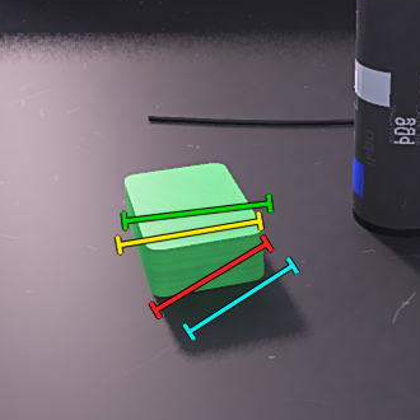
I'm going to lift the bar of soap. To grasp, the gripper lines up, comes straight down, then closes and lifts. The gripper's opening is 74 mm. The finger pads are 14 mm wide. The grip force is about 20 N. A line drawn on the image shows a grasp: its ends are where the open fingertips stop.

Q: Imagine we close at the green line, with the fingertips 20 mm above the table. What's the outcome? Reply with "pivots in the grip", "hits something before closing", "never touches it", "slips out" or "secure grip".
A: secure grip
